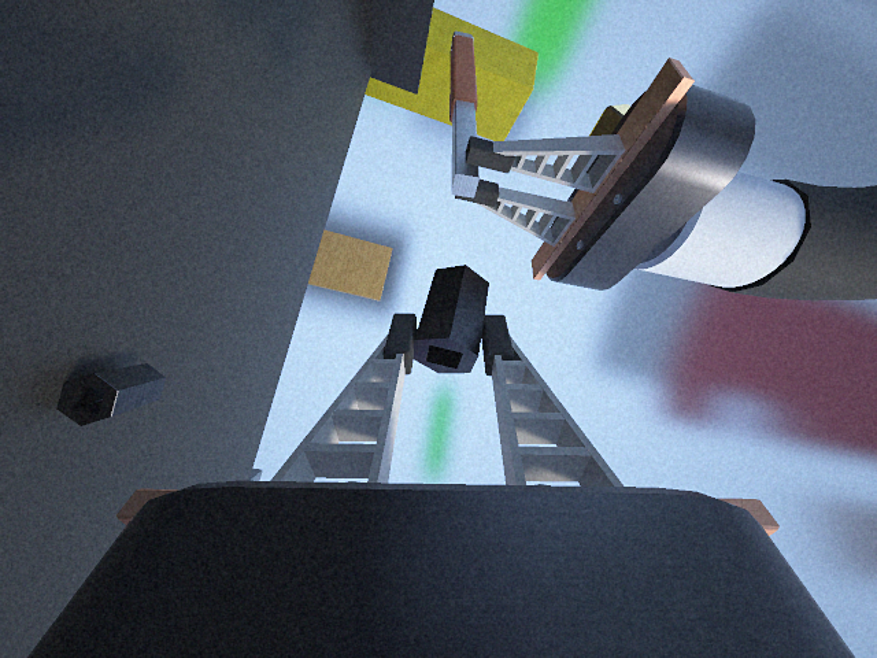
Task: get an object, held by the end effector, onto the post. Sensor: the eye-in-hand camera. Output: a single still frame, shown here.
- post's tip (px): (465, 186)
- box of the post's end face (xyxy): [451, 173, 479, 198]
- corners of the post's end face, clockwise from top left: (455, 173), (479, 177), (474, 198), (451, 194)
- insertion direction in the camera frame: [0.01, -0.86, 0.52]
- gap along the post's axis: 58.4 mm
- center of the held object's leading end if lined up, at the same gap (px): (467, 272)
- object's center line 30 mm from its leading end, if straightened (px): (460, 344)
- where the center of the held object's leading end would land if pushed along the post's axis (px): (458, 201)
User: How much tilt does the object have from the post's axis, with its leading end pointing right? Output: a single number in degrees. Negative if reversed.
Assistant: +9
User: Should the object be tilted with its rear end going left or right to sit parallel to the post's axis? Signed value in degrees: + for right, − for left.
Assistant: +9
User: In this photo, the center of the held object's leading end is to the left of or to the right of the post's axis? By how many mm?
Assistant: left, 3.5 mm
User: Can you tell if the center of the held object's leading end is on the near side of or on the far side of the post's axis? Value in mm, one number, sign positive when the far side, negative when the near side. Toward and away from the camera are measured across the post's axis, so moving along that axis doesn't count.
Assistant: +9.6
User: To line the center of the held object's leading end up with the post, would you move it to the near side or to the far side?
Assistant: near side
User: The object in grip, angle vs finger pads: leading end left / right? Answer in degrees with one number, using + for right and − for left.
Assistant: +10
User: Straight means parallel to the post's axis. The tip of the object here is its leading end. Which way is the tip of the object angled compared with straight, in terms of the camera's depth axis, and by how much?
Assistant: Away from the camera, 7°
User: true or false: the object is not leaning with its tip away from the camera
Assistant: false
